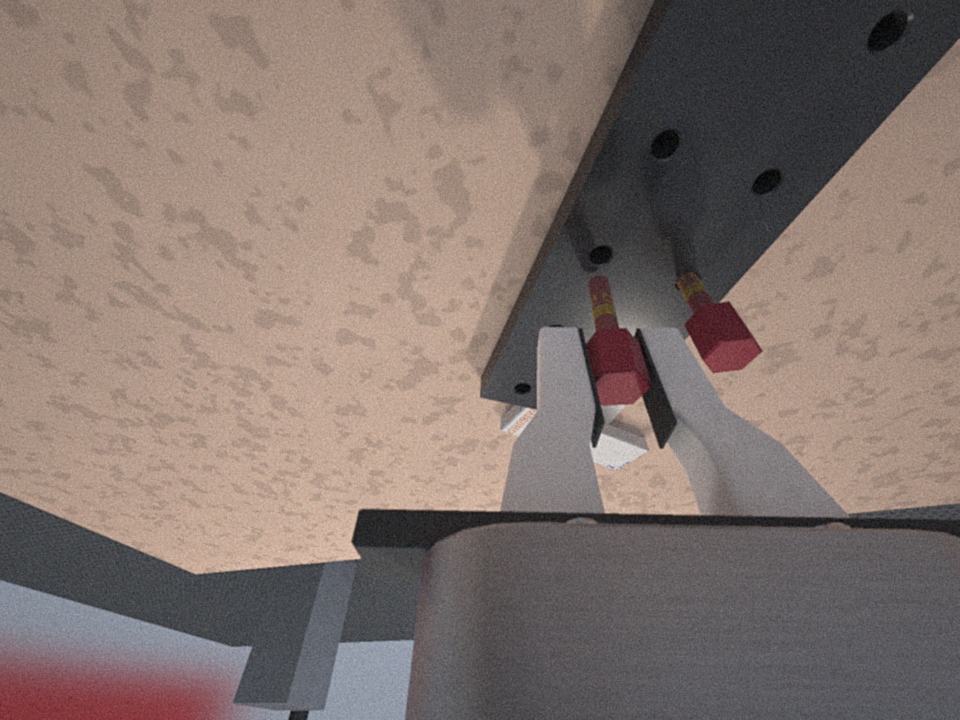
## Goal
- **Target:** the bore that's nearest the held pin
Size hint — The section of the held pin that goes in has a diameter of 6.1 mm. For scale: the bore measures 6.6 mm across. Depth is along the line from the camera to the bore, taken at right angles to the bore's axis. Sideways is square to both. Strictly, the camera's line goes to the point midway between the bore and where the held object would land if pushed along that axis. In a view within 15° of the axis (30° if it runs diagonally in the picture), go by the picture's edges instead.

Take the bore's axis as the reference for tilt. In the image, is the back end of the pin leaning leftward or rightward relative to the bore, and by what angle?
Leftward, 4°
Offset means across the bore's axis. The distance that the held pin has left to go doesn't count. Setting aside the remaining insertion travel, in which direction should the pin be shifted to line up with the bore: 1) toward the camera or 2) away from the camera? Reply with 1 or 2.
1
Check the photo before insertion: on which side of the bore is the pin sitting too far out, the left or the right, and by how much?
The left, 3 mm
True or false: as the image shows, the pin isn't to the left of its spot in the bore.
False
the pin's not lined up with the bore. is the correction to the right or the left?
to the right
